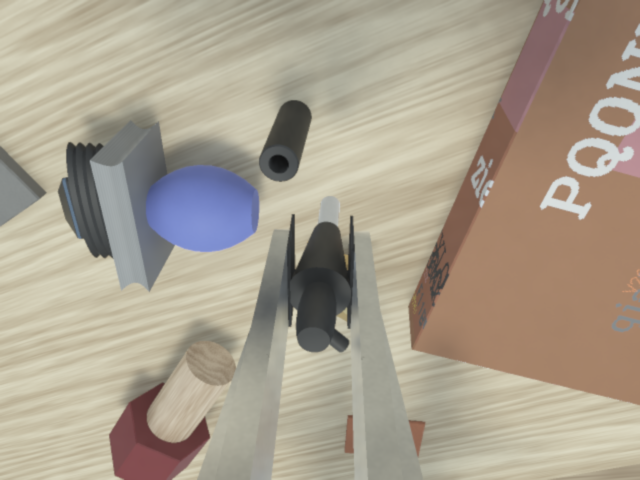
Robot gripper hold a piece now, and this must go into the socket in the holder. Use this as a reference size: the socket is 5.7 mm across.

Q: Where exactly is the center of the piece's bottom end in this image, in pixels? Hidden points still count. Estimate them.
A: [330, 204]
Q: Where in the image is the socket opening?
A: [278, 164]
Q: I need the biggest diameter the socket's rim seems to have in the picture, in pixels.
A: 21 px
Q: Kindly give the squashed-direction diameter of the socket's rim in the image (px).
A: 19 px
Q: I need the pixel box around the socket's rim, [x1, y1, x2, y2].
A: [268, 154, 288, 173]
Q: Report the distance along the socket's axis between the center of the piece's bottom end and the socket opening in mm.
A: 4.8 mm
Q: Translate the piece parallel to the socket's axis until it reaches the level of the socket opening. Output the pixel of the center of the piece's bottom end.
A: [331, 195]
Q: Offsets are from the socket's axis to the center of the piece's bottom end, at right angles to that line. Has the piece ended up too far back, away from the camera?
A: Yes
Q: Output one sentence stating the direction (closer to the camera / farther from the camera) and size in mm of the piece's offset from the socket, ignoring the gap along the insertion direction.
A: The piece is 5.7 mm farther from the camera.
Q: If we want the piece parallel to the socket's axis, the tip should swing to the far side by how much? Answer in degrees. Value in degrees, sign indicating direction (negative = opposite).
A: -2
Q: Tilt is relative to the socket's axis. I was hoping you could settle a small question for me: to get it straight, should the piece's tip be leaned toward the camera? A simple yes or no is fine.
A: Yes
